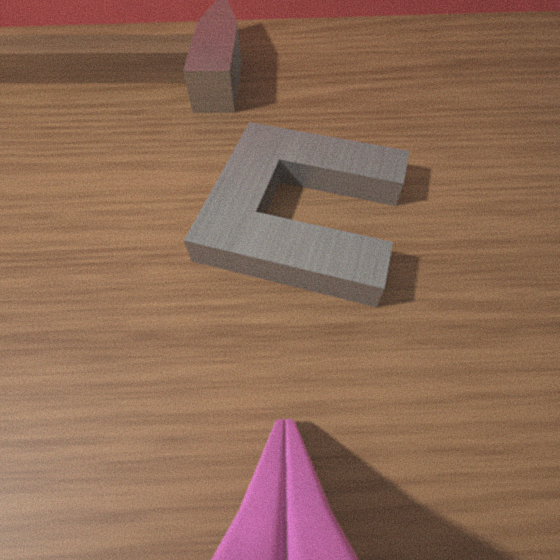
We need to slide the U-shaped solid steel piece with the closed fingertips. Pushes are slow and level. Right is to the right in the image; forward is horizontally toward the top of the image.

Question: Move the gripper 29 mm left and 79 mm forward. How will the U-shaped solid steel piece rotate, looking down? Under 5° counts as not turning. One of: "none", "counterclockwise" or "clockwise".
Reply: clockwise
